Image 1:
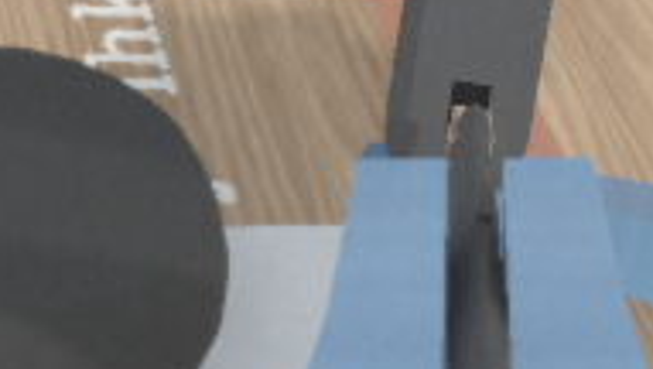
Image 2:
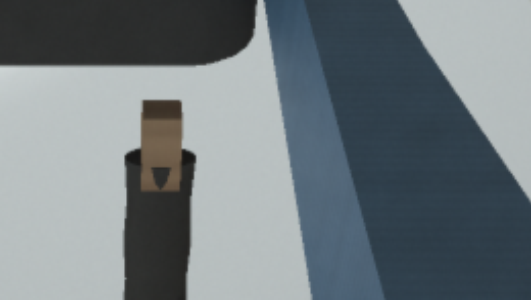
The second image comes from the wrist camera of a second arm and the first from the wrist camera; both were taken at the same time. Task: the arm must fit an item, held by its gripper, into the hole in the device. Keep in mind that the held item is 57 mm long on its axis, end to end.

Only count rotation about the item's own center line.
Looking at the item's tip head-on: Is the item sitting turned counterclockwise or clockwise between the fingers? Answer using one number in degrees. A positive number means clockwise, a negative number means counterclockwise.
-9.7
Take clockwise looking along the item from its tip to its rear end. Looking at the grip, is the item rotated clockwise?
No
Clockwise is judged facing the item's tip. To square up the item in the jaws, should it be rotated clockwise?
Yes
